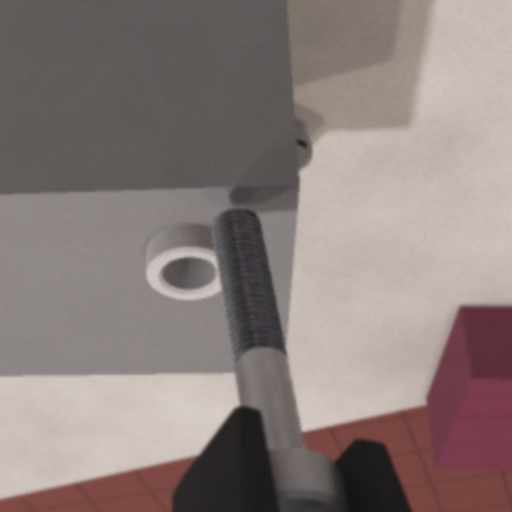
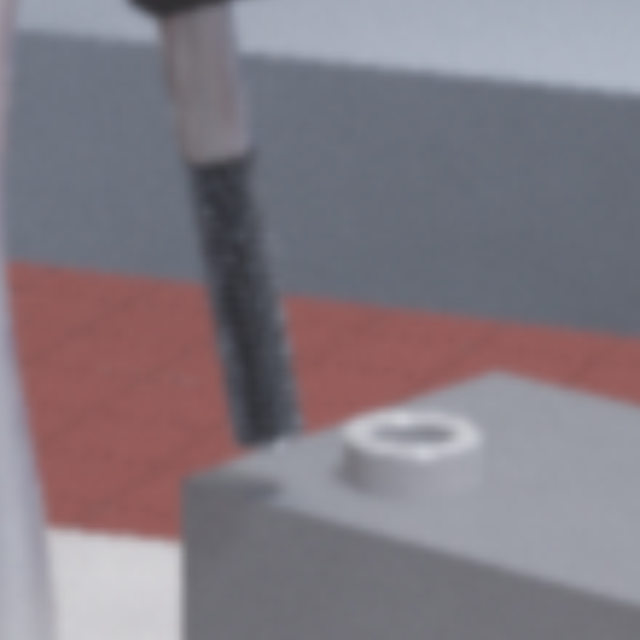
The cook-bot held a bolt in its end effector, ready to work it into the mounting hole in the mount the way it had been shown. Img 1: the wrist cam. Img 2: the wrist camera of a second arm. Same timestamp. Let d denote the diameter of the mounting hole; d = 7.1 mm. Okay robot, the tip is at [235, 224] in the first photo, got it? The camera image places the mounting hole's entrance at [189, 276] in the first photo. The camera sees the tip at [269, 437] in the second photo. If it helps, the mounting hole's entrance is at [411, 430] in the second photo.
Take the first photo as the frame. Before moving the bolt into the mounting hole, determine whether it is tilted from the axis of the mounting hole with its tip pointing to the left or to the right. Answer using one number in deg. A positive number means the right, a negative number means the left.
-5
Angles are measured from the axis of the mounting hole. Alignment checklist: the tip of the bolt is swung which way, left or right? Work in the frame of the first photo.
left
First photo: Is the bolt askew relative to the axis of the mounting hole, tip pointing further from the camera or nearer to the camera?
Further
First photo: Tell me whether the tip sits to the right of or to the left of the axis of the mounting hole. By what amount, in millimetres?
6 mm right
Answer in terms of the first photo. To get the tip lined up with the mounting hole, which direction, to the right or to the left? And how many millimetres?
6 mm left
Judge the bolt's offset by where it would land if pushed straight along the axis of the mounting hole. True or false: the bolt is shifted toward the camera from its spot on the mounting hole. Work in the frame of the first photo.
True
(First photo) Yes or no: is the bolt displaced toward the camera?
Yes
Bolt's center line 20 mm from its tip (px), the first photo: [256, 342]
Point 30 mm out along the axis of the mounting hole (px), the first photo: [191, 482]
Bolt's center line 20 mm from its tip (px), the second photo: [226, 194]
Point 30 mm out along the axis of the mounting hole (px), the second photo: [422, 52]
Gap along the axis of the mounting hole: 1 mm
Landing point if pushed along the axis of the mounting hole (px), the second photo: [269, 445]
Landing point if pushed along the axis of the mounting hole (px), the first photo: [235, 220]
